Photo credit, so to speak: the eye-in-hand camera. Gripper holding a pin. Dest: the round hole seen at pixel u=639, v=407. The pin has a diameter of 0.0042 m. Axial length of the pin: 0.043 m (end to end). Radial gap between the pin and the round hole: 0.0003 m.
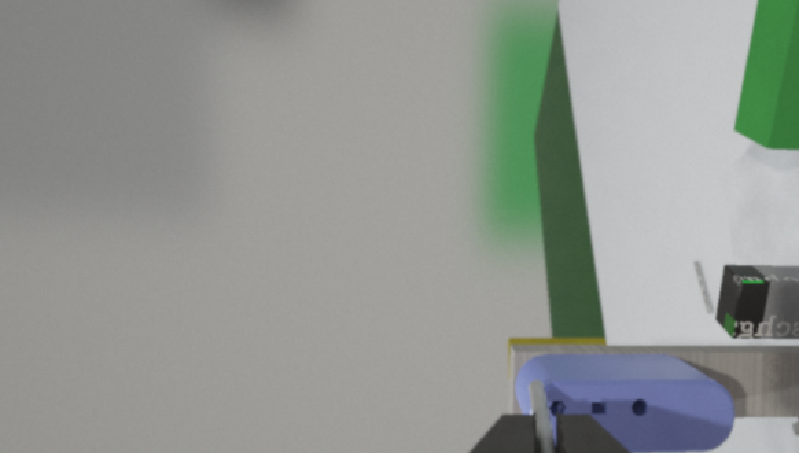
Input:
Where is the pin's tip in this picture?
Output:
(536, 387)
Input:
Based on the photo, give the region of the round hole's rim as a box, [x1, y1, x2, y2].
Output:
[631, 399, 648, 416]
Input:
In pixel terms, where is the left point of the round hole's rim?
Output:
(631, 407)
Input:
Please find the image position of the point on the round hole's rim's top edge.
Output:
(639, 399)
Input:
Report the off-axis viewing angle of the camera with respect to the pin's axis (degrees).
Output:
21
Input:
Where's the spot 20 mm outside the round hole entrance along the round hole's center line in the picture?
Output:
(664, 431)
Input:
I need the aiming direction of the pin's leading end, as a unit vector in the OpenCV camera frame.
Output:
[-0.04, -0.11, 0.99]
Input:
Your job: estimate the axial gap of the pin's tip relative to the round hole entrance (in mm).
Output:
3.7
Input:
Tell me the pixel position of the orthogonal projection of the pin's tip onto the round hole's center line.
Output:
(644, 411)
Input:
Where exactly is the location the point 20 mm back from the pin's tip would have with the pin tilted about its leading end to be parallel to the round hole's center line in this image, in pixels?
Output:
(548, 410)
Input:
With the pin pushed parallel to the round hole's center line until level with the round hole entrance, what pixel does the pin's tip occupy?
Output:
(534, 383)
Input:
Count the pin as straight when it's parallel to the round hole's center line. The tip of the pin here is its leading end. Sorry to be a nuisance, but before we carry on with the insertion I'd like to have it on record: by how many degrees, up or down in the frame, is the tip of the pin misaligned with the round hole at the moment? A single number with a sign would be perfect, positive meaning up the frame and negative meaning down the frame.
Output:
+6°
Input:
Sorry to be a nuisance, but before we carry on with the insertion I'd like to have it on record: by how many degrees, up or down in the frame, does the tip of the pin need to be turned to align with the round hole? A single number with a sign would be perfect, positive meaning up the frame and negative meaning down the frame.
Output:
-6°
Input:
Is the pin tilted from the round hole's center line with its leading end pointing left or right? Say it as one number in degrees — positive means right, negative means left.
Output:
+5
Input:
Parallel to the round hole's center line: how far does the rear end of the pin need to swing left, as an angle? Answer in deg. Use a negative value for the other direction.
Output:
-5
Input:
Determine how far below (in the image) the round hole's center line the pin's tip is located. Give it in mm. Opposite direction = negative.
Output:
-7.8
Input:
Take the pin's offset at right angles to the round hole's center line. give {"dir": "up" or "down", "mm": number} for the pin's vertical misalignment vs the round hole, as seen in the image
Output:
{"dir": "up", "mm": 7.8}
